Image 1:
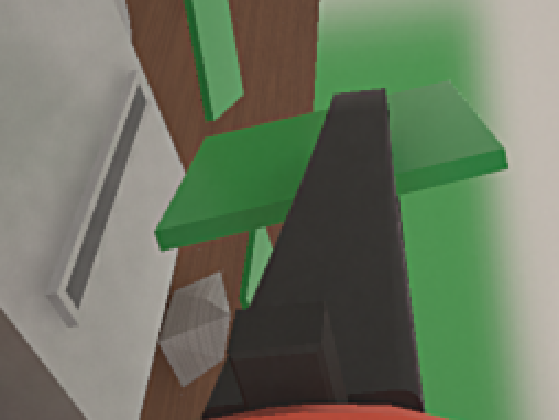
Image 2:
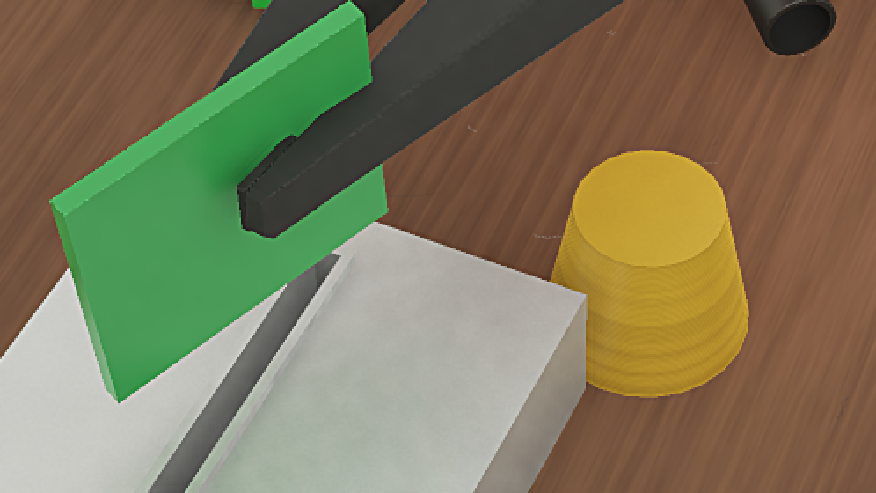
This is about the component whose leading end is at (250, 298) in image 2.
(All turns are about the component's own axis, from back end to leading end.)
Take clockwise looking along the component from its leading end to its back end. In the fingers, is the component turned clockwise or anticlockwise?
anticlockwise
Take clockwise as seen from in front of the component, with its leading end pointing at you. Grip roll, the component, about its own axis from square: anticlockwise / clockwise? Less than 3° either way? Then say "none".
anticlockwise
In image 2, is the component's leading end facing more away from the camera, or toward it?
away
